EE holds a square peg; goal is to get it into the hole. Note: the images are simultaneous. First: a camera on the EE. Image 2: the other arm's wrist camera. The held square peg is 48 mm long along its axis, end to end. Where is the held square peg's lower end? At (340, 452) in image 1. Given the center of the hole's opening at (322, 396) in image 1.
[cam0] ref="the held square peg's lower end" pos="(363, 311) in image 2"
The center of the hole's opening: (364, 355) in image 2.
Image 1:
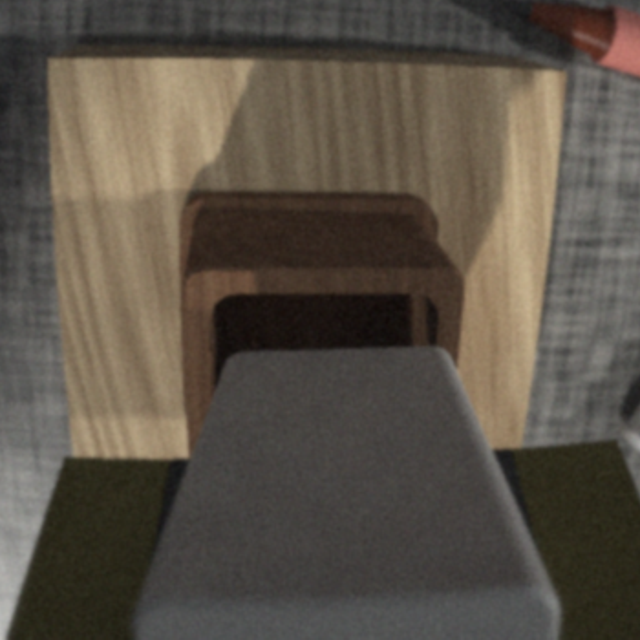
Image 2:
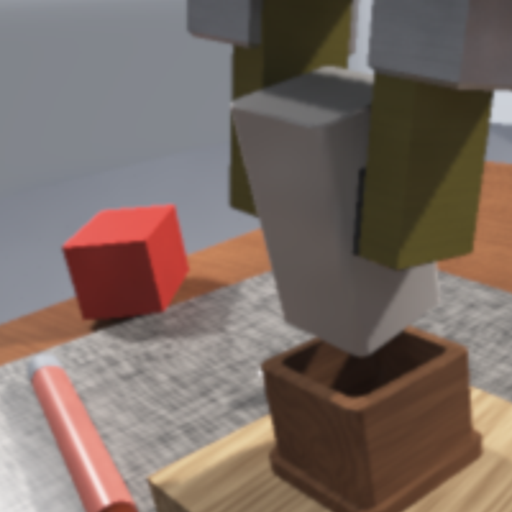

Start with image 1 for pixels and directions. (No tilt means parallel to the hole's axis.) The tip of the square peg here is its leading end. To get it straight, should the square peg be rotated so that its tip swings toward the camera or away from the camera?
Toward the camera

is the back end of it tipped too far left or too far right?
left

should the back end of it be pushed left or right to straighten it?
right

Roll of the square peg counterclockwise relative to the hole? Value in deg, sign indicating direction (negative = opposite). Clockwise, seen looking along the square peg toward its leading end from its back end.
4

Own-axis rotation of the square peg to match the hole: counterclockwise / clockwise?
clockwise

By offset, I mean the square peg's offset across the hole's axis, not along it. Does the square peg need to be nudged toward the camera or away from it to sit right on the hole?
Toward it
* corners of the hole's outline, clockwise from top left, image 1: (208, 293), (441, 292), (422, 484), (213, 489)
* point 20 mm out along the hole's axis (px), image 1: (341, 488)
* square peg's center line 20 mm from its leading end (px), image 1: (343, 540)
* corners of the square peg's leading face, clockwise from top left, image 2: (283, 320), (363, 270), (441, 301), (362, 359)
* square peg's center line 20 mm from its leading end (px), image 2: (348, 230)
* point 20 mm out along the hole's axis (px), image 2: (353, 271)
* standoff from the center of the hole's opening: 1.0 cm
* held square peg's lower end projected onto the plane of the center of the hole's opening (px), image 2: (368, 350)
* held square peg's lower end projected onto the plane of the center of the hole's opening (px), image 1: (332, 411)

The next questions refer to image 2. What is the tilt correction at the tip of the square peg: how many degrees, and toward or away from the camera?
9° toward the camera

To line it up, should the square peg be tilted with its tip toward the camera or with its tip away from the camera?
Tilt it 9° with its tip toward the camera.
